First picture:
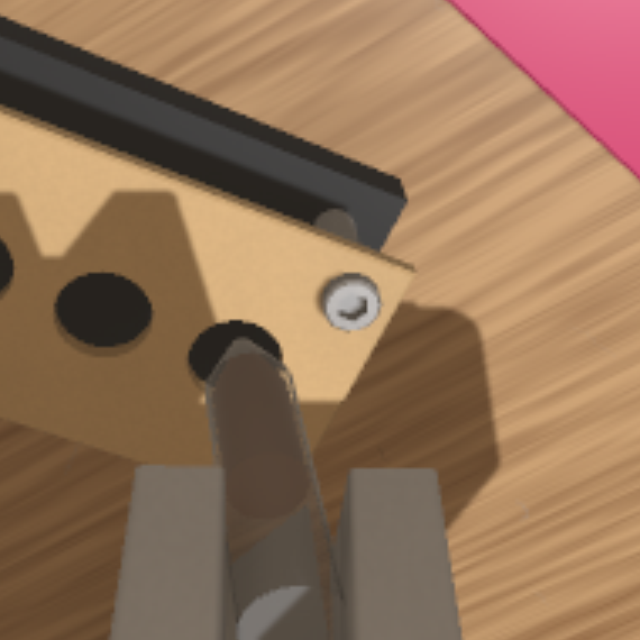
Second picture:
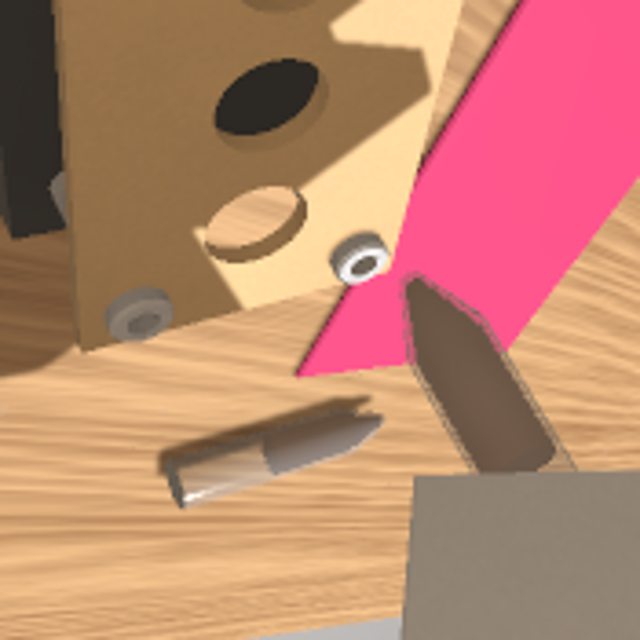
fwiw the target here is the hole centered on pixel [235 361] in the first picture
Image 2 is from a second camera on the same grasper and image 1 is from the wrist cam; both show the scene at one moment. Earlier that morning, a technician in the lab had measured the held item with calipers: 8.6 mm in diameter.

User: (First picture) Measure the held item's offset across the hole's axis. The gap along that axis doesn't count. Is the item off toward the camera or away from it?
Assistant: toward

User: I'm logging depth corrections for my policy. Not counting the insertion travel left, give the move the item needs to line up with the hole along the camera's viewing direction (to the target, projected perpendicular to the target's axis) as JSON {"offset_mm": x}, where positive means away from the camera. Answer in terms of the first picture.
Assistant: {"offset_mm": 10}

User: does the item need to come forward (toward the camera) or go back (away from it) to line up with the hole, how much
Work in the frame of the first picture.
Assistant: back, 10 mm

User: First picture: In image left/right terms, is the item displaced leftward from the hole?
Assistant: No

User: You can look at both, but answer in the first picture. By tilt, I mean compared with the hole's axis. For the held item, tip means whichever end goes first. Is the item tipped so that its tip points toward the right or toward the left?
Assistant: Its tip points toward the left.

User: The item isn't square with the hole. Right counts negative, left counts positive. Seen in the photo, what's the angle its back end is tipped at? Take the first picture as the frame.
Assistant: -3°

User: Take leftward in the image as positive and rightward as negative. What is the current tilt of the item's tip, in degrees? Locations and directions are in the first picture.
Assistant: 3°
